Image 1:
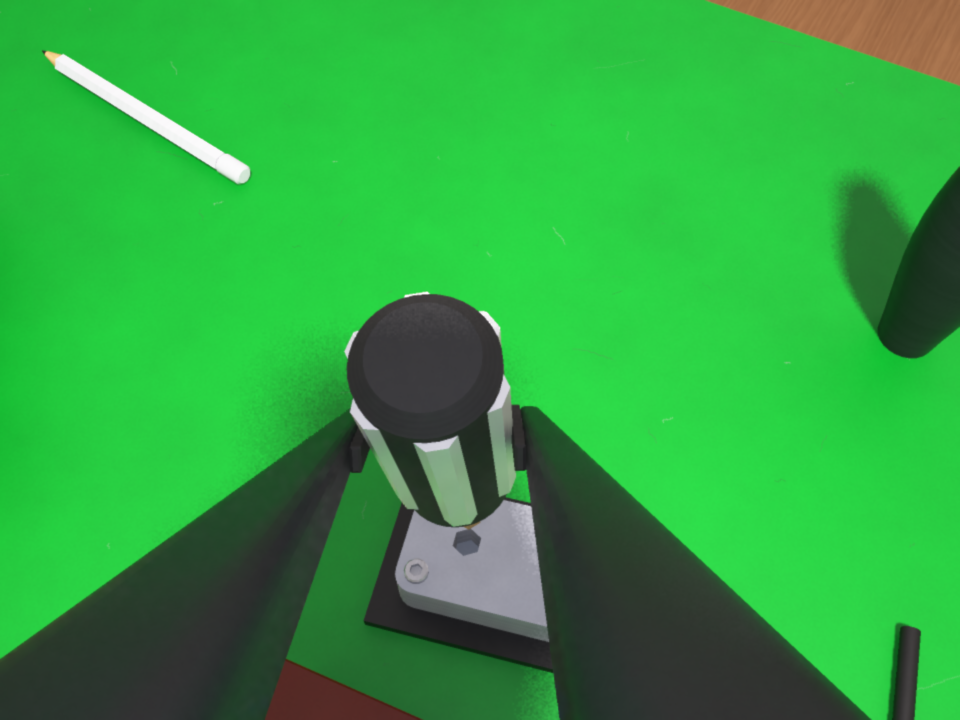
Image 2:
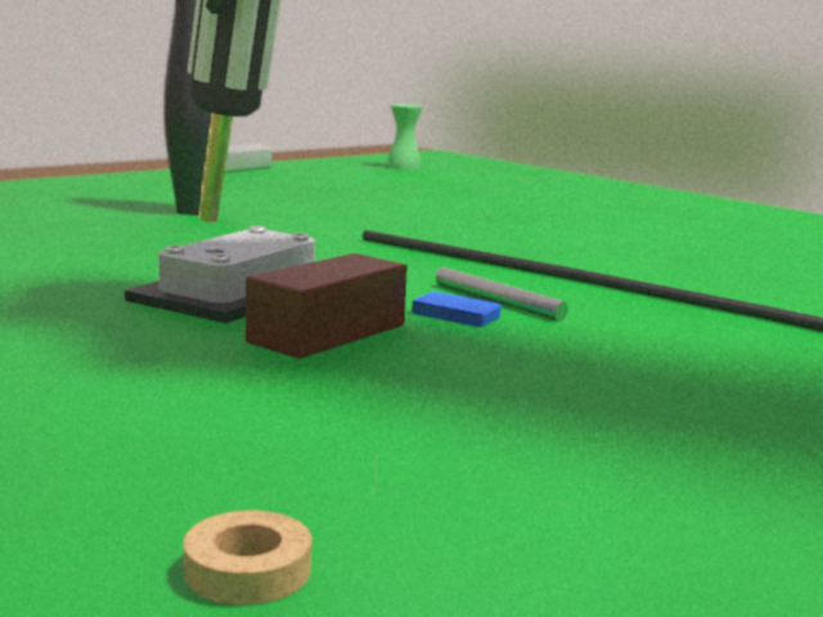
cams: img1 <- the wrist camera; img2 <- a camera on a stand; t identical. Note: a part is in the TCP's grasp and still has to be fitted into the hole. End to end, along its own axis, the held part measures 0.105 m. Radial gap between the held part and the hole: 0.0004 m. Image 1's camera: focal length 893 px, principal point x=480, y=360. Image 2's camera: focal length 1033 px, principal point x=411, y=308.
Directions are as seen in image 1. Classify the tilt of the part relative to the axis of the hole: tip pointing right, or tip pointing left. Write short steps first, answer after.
Tip at x=468, y=516
50 mm back along its center line: x=452, y=460
If it were straight, that would be at x=464, y=422
The difference has a component of 13.7 px left
At about 4.83 px/mm, that's 13.7 / 4.83 = 2.8 mm
Its back end leans asin(2.8 / 50) = 3° that way, so its tip points right
Answer: Right

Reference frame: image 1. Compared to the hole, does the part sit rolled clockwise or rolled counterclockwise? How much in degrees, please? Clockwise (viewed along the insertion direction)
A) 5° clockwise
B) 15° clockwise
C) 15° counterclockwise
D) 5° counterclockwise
C

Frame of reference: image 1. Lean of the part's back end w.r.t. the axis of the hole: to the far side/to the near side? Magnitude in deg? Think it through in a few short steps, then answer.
If it were straight, the part would be seen about 23° from end-on
It's seen about 14° from end-on
Its back end leans 23 - 14 = 9° to the near side, so its tip points to the far side
Answer: Near side, 9°

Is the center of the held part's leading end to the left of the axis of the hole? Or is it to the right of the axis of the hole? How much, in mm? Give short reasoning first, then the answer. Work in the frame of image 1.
Tip at x=468, y=516, hole at x=466, y=542
Gap along the axis ≈ 10.7 mm
Pushed straight in, it lands at x=469, y=532
Its miss has a component of 2.9 px right
Scale that way ≈ 3.76 px/mm
Offset = 2.9 / 3.76 = 0.8 mm
Answer: Right, 0.8 mm

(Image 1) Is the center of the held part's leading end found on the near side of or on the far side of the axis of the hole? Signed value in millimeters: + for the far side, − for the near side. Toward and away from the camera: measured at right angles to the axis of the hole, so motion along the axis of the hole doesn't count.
2.7

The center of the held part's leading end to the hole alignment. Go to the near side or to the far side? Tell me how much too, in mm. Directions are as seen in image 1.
Near side, 2.7 mm

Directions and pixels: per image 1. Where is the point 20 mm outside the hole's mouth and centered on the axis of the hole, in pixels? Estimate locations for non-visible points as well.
x=465, y=512

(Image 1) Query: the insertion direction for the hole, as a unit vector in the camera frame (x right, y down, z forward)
[0.01, 0.54, 0.84]

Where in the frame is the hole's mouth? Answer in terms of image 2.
x=214, y=251

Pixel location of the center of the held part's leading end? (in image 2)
x=207, y=219

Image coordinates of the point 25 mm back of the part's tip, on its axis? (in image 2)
x=217, y=150

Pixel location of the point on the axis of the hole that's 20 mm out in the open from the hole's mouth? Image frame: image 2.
x=214, y=194

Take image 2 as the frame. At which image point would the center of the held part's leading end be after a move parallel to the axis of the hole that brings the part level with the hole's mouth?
x=208, y=250
